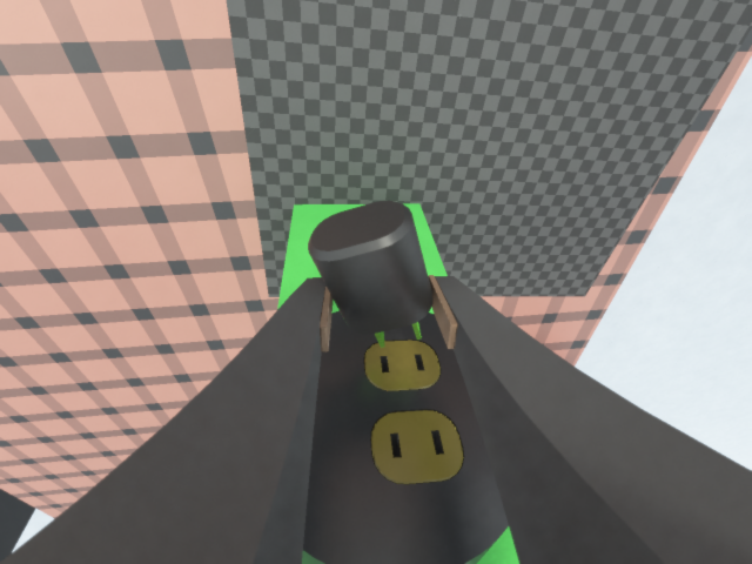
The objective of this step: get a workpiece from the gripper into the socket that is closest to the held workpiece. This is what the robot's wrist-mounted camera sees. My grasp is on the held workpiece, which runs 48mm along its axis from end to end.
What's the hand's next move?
Swing the workpiece's tail end 18° to the right and 6° further from the camera, pivoting on its tip. Twist it 3° anticlockwise, as seen from its tail end. Shift the workpiece 1.9 mm to the right and 2.6 mm nearer to the camera. Then push it straight in.

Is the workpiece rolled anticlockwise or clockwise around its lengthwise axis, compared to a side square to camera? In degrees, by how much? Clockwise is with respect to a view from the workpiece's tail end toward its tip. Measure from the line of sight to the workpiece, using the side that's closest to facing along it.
11° clockwise
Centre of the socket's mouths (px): (402, 363)
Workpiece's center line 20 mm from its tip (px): (385, 297)
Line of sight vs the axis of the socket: 38°
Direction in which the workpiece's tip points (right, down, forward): [0.28, 0.70, 0.65]
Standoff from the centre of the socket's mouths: 11.0 mm
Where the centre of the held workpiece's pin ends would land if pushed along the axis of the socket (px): (397, 356)
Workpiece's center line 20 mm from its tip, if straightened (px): (405, 294)
